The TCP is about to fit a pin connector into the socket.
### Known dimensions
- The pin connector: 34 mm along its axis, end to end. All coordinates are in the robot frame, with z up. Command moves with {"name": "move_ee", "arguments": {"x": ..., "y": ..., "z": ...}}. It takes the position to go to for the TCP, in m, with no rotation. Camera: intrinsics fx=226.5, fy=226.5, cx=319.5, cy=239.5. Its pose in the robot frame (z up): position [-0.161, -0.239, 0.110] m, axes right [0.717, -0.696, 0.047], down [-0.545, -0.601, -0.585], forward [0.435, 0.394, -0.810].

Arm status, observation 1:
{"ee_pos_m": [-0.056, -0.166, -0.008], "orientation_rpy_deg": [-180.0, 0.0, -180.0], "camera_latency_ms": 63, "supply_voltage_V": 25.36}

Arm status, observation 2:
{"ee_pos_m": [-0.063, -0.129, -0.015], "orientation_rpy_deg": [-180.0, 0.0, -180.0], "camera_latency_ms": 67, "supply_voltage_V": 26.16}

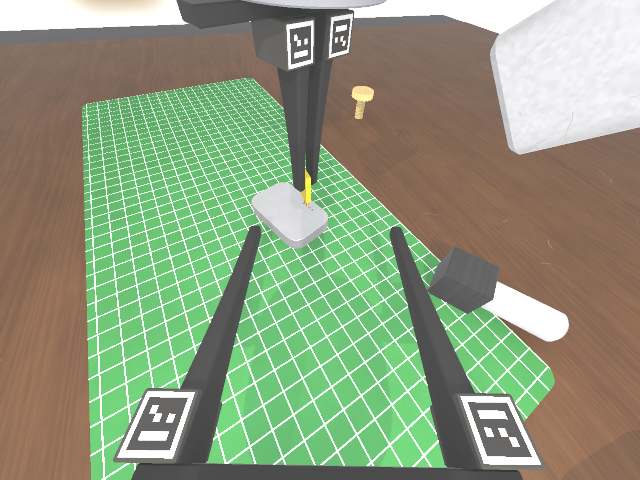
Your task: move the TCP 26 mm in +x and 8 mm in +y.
{"name": "move_ee", "arguments": {"x": -0.037, "y": -0.121, "z": -0.015}}
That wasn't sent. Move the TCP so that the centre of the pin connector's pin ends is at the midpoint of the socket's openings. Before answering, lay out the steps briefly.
Now at [-0.063, -0.129, -0.015]
Move by [0.001, -0.003, -0.001]
x: -0.063 + 0.001 = -0.062
y: -0.129 - 0.003 = -0.132
z: -0.015 - 0.001 = -0.016
=> {"name": "move_ee", "arguments": {"x": -0.062, "y": -0.132, "z": -0.016}}
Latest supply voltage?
26.16 V
